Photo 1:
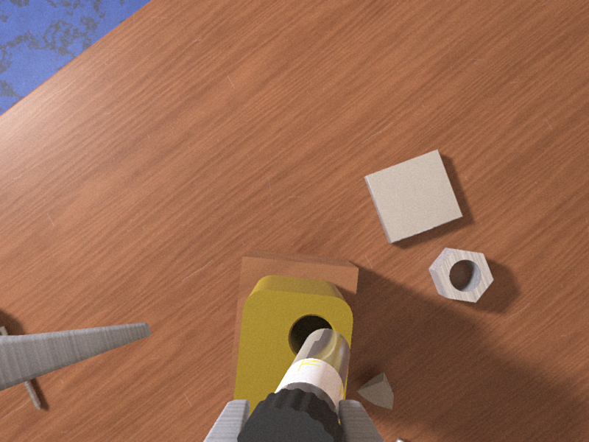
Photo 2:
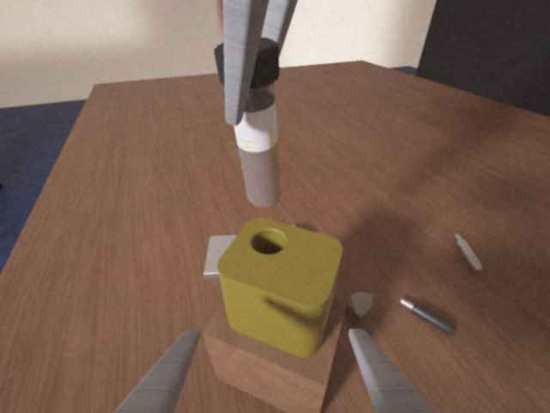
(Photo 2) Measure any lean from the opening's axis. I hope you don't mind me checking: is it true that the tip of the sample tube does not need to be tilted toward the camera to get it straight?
No

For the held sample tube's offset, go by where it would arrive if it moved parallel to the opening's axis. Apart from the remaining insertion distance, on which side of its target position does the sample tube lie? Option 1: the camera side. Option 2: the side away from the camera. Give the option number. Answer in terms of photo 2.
2

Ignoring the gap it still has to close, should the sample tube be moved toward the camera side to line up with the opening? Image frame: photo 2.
Yes

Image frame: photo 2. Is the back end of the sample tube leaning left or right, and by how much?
Left, 4°

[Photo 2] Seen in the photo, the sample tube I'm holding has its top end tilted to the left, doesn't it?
Yes

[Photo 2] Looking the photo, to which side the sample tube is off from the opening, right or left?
Left

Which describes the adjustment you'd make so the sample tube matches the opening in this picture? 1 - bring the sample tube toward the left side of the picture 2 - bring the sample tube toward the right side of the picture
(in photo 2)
2
